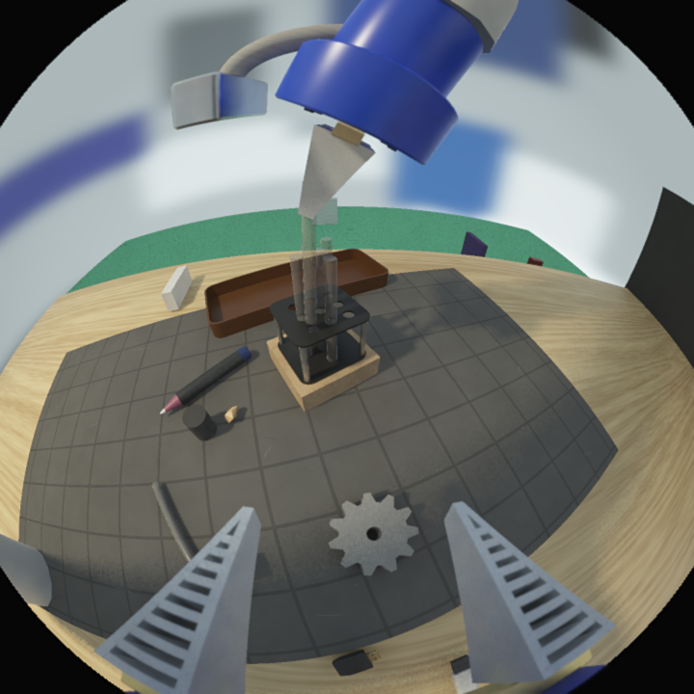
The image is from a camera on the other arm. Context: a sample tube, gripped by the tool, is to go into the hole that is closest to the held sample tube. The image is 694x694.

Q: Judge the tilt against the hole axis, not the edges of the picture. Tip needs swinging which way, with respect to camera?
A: Away from the camera.
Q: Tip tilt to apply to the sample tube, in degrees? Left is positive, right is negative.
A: -3°
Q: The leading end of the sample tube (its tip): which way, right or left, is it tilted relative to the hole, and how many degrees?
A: Left, 3°
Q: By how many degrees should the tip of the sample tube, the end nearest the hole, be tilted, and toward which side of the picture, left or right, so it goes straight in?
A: 3° to the right
